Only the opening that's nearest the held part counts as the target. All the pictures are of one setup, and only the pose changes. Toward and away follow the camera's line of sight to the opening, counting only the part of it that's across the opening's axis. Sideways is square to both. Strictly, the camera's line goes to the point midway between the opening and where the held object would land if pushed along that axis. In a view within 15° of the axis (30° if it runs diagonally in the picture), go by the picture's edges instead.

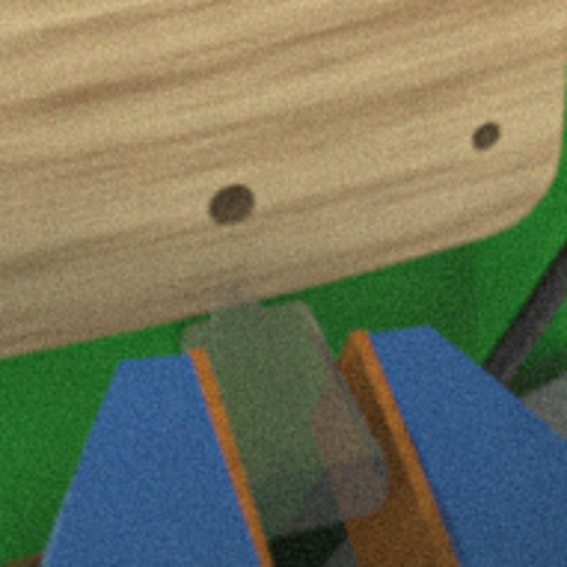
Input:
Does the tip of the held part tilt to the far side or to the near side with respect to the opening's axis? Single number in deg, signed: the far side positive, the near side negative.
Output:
9
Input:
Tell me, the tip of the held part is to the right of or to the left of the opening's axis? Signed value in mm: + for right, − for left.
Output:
-4.0
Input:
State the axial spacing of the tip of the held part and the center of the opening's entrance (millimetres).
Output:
10.4

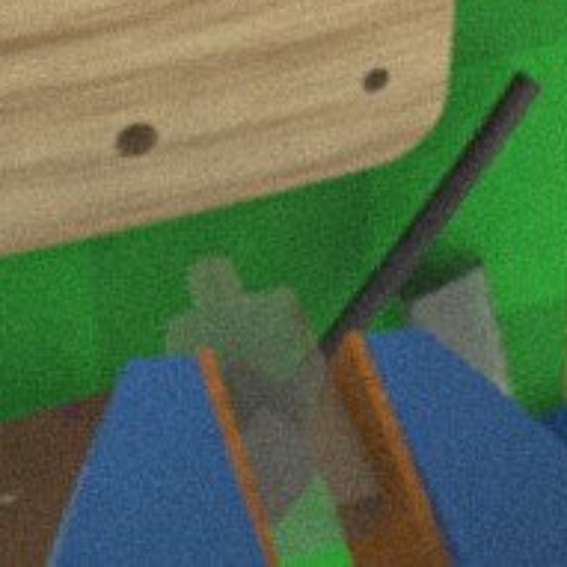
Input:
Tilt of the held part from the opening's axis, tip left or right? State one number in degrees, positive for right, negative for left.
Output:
-2
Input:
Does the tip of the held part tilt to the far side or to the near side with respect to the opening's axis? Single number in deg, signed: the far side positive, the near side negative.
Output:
1
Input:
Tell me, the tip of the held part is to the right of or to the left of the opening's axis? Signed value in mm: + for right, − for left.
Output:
2.2
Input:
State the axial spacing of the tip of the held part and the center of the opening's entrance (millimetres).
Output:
26.2

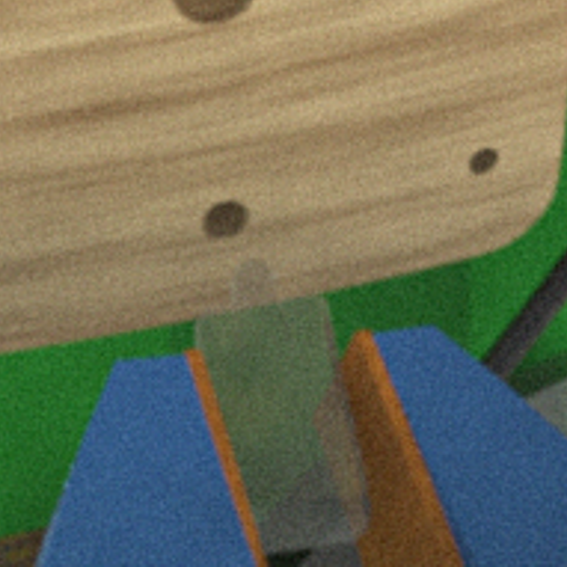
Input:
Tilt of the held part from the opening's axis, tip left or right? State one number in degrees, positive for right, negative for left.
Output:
5
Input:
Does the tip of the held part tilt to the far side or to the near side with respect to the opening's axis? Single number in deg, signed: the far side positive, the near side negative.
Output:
4
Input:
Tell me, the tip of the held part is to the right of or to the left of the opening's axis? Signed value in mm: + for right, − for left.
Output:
0.7
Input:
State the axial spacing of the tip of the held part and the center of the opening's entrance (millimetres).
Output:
10.8

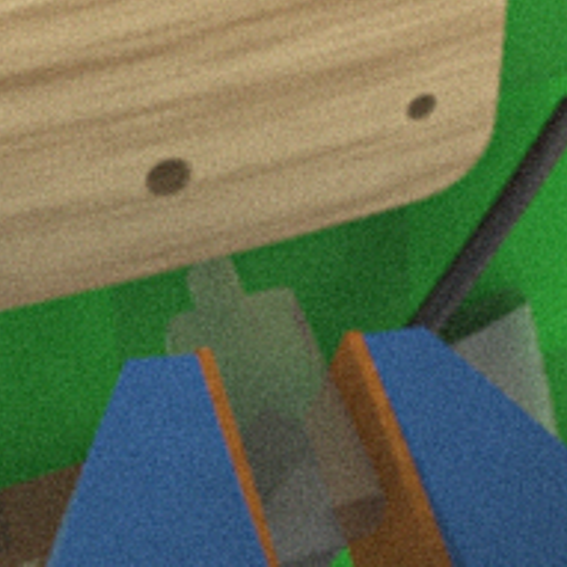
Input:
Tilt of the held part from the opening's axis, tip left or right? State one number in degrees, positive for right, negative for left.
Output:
0
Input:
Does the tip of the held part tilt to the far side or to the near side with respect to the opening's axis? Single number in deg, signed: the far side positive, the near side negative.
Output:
0
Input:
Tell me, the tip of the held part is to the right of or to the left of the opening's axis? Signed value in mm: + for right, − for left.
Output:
0.0
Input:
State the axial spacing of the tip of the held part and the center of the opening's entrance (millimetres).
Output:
14.3

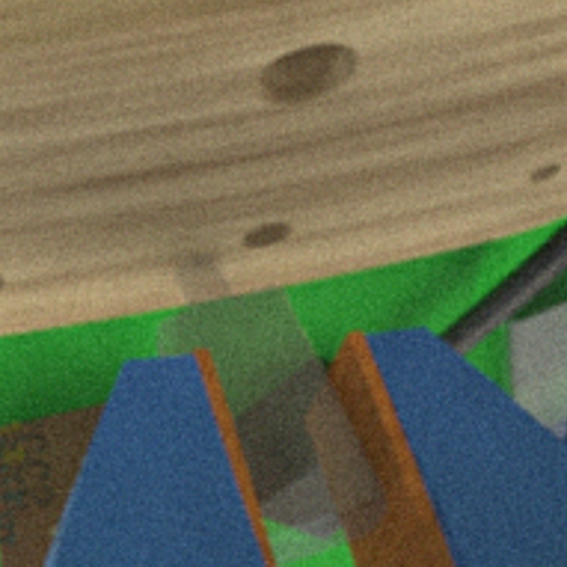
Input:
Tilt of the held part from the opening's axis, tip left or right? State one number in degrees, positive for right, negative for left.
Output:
-11
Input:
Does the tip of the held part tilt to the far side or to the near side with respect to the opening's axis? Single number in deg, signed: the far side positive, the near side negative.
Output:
16
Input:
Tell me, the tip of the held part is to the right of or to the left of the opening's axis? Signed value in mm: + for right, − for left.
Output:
-7.2
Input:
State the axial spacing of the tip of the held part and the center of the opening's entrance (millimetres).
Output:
0.8

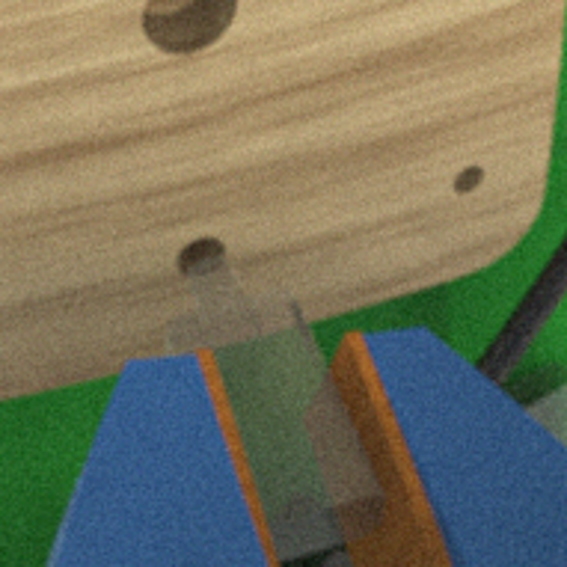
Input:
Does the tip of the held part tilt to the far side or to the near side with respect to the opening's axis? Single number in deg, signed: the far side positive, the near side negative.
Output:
-2
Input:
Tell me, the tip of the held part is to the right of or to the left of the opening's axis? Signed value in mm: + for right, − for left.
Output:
0.1
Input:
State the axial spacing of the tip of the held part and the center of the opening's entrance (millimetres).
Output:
2.2

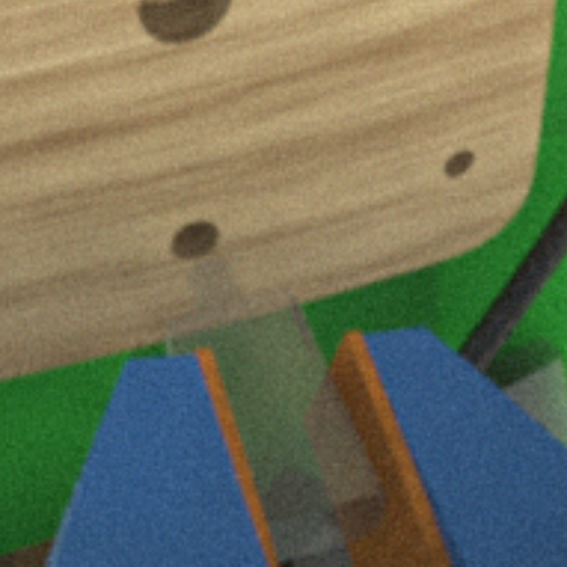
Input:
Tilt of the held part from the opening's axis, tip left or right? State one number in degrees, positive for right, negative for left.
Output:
0
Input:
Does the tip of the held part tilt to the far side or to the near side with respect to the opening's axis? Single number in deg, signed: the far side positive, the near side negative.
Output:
0
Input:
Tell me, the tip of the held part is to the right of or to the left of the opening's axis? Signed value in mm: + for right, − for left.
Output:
0.0
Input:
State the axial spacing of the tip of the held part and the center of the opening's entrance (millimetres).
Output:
4.7

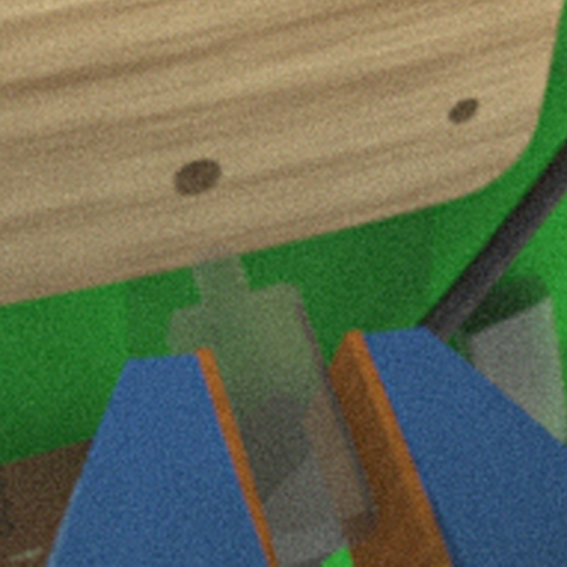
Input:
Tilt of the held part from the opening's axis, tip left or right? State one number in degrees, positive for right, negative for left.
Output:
0
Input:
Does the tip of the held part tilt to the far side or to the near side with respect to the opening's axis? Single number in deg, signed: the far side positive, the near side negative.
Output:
0
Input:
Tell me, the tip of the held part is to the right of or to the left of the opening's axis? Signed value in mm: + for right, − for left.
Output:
-1.2
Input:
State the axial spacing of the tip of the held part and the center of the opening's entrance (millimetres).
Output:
8.1
